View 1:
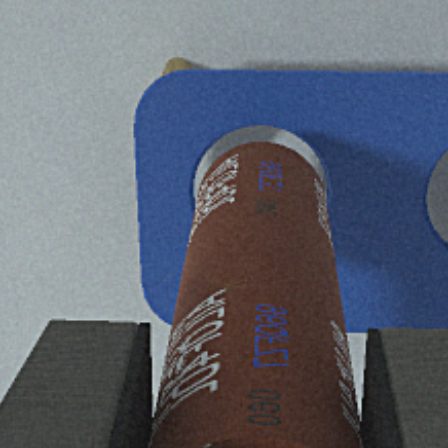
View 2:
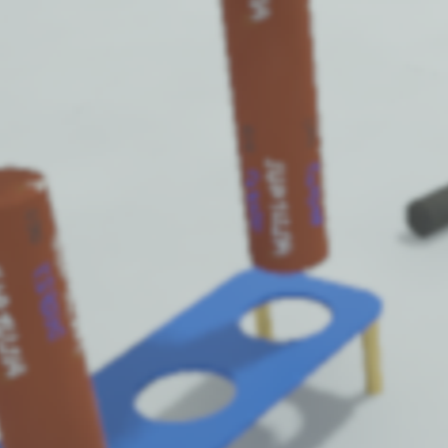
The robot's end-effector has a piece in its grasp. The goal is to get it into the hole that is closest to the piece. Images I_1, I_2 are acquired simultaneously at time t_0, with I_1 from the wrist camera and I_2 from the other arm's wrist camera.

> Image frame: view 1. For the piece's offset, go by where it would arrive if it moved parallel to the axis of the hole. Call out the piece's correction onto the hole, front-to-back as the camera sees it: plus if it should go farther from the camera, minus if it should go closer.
+4 mm
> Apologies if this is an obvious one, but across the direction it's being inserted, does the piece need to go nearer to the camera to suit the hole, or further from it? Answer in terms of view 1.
further
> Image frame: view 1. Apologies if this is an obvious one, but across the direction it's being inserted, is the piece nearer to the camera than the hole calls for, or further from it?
nearer
